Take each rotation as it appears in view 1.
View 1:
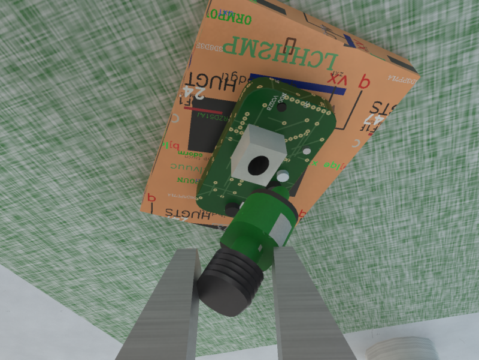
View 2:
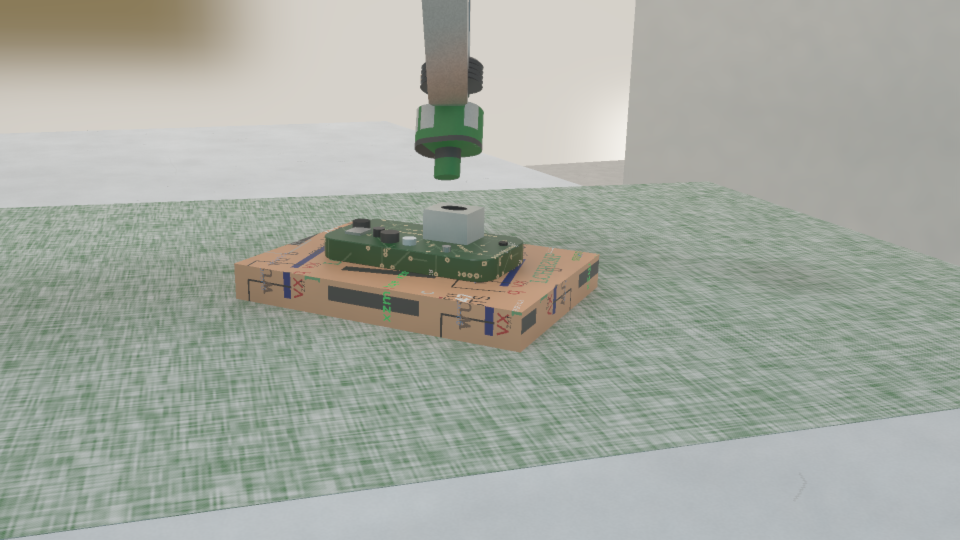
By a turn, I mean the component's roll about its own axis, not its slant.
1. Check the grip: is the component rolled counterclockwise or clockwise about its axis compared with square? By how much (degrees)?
clockwise, 23°
